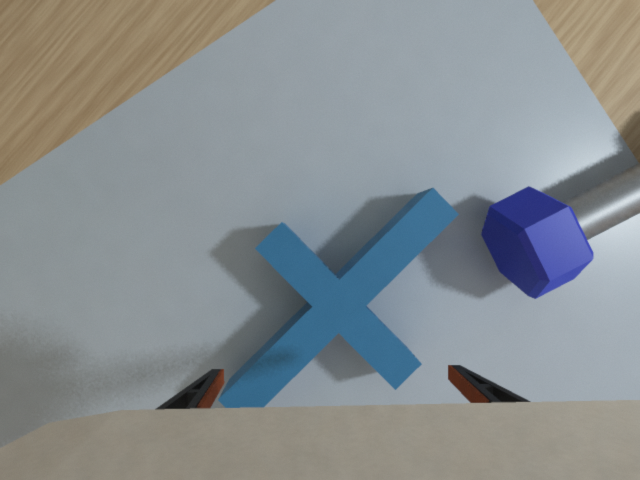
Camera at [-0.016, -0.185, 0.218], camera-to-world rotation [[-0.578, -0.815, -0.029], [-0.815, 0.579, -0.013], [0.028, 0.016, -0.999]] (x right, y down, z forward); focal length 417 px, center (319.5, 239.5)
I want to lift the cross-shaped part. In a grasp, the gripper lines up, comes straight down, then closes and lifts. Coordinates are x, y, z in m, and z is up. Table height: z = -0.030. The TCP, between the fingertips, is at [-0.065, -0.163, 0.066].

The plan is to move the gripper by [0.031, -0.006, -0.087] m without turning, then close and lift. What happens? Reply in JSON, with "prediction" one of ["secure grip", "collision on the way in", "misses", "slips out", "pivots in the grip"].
{"prediction": "collision on the way in"}

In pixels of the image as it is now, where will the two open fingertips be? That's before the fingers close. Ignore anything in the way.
[232, 273] and [375, 272]

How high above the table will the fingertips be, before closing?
0.009 m

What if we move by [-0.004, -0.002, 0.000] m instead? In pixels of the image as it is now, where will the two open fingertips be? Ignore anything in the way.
[235, 381] and [458, 377]

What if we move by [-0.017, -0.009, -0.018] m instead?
[276, 382] and [474, 378]

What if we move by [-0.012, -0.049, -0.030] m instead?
[344, 309] and [529, 307]

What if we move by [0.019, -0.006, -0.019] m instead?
[217, 314] and [416, 311]

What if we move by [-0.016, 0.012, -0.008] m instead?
[227, 422] and [438, 417]

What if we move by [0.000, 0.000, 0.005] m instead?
[221, 380] and [452, 376]

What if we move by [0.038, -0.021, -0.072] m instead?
[242, 250] and [395, 249]
